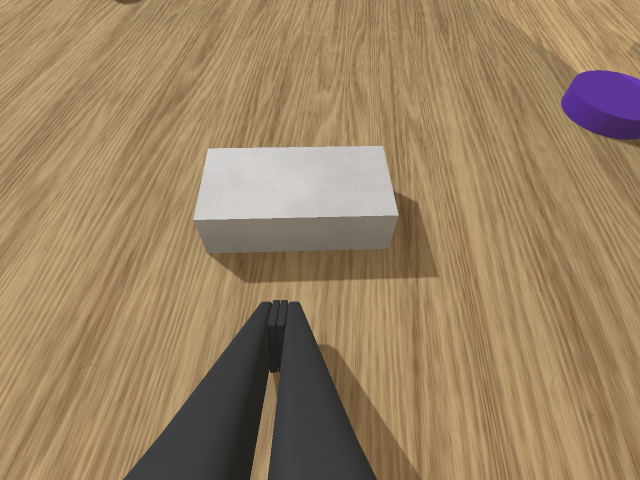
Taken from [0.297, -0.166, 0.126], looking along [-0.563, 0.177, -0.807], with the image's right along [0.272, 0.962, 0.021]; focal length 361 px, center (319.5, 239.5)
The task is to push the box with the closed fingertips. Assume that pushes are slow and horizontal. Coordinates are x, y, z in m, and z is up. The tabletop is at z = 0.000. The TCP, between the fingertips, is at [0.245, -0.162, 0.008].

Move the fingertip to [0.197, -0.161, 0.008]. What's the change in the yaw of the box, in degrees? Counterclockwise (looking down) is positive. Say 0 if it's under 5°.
-20

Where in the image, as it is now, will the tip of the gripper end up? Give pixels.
[261, 218]

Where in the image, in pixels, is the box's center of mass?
[297, 198]

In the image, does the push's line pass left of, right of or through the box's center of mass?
Left of it
